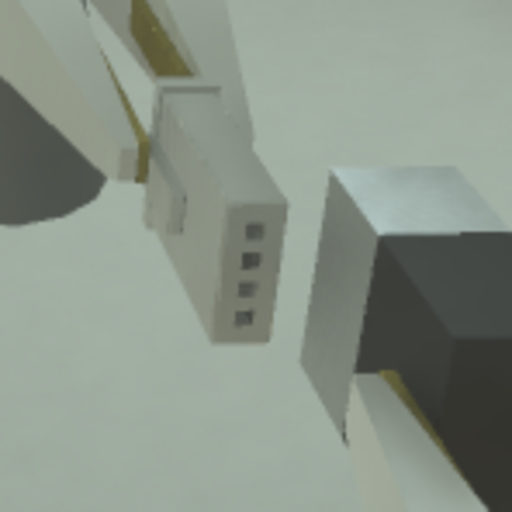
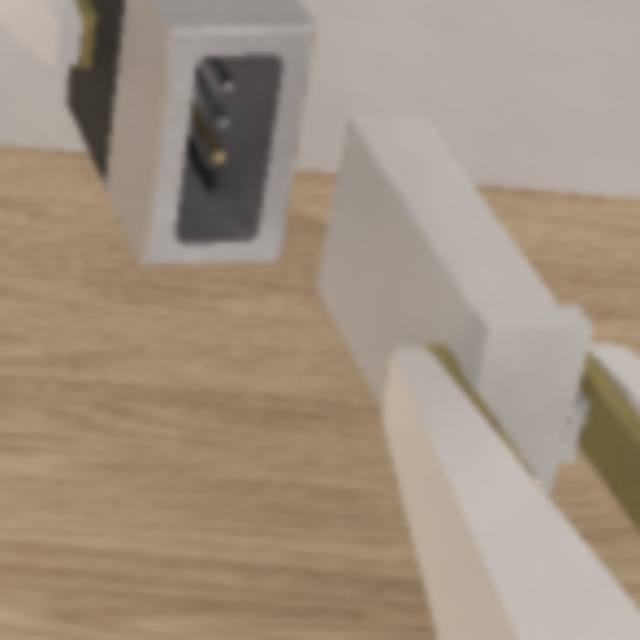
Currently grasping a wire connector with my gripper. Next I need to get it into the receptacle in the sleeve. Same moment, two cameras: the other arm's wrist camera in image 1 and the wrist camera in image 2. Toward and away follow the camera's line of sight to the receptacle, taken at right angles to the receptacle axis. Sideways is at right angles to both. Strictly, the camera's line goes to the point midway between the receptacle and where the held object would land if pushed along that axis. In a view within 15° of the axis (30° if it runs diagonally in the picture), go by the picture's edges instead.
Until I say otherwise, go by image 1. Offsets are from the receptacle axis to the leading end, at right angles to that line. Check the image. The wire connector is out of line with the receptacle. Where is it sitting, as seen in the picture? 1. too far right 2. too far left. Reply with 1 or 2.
2
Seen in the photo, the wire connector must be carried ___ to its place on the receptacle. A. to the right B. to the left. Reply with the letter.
A
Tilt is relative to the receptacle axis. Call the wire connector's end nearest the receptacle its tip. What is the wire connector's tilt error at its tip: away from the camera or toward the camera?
The tip is off by 2° toward the camera.
